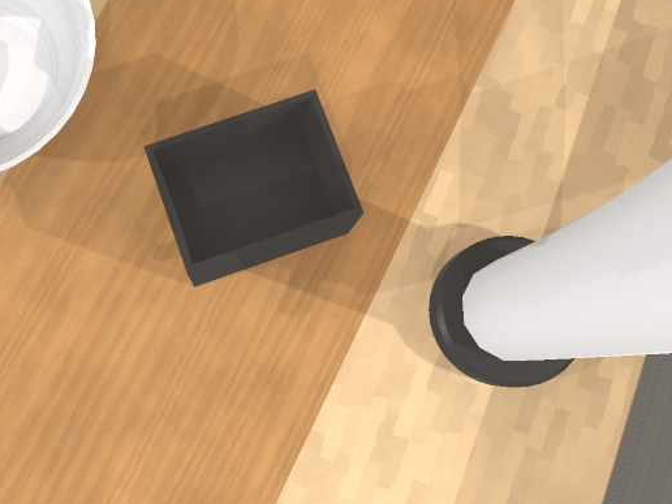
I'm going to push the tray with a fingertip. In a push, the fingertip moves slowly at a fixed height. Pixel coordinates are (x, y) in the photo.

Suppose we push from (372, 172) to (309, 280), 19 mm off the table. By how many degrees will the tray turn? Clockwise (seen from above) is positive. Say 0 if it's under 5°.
33
